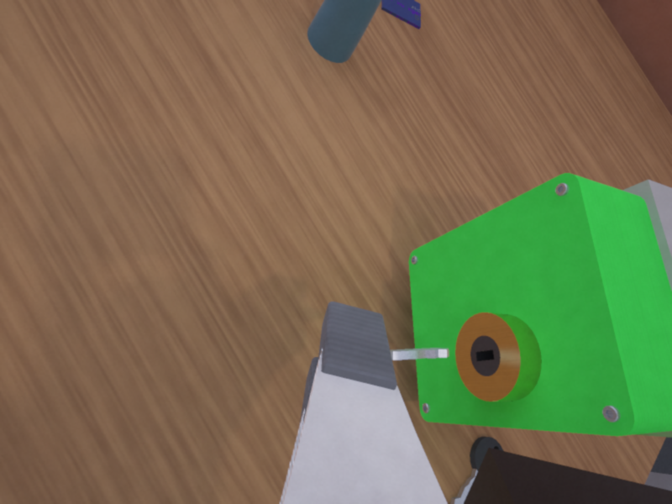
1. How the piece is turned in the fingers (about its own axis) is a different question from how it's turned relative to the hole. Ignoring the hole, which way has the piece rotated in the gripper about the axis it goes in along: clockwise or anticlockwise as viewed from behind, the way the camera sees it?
anticlockwise
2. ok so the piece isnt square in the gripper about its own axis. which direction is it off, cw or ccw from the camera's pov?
ccw
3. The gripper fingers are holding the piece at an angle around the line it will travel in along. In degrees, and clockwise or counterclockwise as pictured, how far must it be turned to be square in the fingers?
29.2 degrees, clockwise
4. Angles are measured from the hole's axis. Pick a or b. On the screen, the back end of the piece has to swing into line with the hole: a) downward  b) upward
b
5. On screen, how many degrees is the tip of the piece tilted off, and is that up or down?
4.0°, up
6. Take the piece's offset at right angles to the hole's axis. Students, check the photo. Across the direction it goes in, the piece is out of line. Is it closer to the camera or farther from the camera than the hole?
Farther
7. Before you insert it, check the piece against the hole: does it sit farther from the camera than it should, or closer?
Farther
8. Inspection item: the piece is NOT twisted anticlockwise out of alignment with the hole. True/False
True
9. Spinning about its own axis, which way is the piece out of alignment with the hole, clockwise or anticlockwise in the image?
It's out clockwise.
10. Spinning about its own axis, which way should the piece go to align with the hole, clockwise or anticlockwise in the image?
It should go anticlockwise.
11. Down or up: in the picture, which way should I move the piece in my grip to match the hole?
down
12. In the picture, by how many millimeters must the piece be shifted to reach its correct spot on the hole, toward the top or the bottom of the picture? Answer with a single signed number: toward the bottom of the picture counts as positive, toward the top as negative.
+0.8 mm
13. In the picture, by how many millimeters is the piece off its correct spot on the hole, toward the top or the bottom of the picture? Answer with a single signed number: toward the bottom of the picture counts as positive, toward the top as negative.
-0.8 mm
